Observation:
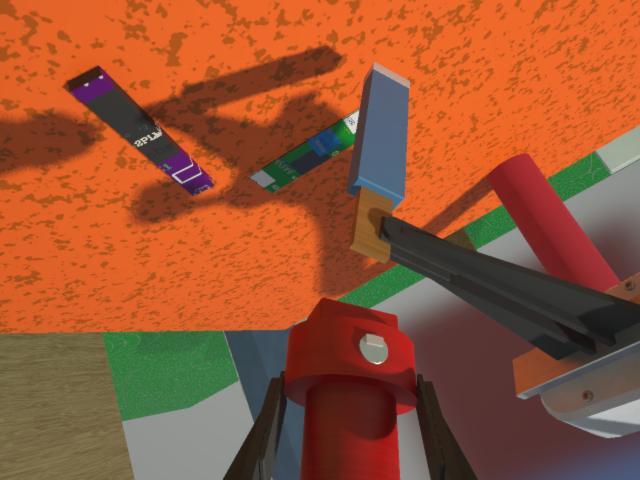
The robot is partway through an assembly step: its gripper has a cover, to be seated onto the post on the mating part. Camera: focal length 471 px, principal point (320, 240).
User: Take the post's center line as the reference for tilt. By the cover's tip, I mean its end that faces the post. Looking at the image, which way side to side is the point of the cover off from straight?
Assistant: Left
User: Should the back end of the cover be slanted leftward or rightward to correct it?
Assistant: It should be slanted leftward.
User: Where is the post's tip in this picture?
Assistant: (369, 253)
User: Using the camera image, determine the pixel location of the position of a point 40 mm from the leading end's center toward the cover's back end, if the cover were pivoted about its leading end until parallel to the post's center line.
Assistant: (337, 437)
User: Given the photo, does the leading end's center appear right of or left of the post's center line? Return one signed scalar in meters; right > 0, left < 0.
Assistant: -0.0037
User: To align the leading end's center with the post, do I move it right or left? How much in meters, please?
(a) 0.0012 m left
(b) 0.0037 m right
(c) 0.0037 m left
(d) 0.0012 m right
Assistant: b
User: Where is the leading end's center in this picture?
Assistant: (351, 317)
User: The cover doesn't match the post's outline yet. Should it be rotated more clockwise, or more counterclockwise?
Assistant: It should be rotated more clockwise.
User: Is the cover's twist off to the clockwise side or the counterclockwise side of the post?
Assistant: counterclockwise
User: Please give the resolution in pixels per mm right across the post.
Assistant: 2.6
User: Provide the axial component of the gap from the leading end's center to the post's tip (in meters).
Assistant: 0.0305 m
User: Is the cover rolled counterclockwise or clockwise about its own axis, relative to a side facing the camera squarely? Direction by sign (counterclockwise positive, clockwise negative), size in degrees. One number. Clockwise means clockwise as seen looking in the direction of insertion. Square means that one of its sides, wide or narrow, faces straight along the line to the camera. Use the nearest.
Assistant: -23
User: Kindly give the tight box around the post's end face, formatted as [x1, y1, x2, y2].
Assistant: [348, 242, 389, 263]
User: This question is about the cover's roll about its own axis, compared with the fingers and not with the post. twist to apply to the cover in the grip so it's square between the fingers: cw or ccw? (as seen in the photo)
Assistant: ccw
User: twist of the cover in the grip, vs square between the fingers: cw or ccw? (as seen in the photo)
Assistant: cw
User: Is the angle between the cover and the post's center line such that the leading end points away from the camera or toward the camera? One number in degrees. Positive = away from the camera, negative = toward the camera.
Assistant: -2
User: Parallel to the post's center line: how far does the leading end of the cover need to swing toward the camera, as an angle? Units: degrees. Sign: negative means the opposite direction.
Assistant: -2
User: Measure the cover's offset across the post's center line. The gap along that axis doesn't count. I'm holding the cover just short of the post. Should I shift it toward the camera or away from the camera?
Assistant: I should shift it away from the camera.
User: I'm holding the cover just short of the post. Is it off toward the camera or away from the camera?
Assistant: It's off toward the camera.
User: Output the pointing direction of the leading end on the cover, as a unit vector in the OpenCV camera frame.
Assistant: [0.05, -0.77, 0.63]
